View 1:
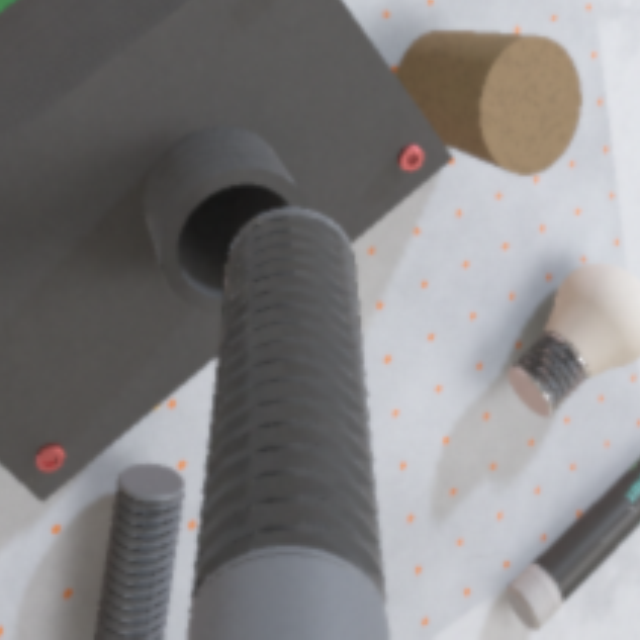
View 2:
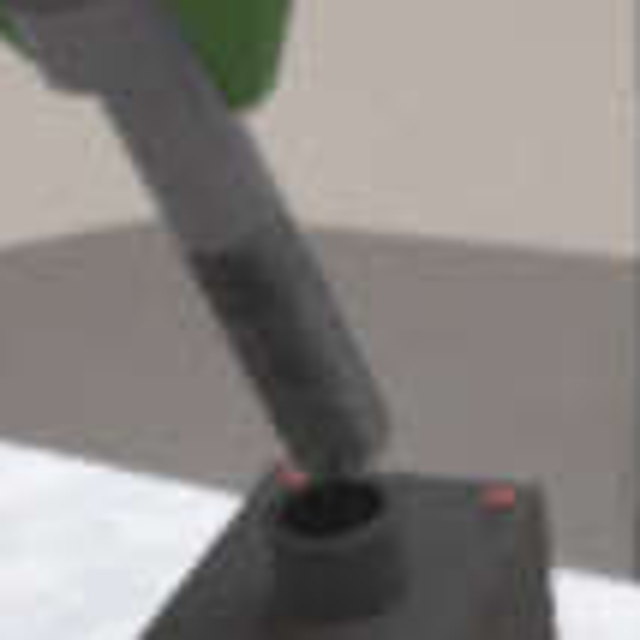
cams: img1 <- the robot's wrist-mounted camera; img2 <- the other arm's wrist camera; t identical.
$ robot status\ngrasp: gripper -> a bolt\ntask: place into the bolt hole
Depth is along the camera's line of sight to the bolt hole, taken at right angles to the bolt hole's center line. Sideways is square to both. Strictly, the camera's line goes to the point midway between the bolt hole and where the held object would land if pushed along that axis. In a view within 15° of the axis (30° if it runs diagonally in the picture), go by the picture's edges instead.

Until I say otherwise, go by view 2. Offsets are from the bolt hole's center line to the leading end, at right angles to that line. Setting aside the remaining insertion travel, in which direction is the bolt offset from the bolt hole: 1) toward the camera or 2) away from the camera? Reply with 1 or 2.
2

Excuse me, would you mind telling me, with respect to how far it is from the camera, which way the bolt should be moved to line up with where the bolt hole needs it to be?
Nearer the camera

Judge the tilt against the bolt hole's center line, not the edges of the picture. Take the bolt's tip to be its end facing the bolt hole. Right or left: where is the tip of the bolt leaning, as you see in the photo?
right

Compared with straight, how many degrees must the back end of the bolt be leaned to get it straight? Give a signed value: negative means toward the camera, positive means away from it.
+13°

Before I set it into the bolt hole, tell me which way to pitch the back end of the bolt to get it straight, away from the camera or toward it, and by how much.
Away from the camera by 13°
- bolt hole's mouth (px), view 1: (238, 242)
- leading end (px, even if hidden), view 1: (291, 260)
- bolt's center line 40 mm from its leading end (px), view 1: (288, 565)
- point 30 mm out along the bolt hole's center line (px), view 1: (311, 392)
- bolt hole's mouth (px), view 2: (331, 508)
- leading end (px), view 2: (342, 440)
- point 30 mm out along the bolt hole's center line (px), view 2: (300, 327)
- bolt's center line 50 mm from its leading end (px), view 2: (212, 186)
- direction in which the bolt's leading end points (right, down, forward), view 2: [0.42, 0.68, 0.60]
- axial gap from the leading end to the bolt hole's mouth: 9 mm
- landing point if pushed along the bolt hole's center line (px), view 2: (350, 491)
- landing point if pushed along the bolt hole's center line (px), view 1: (271, 225)
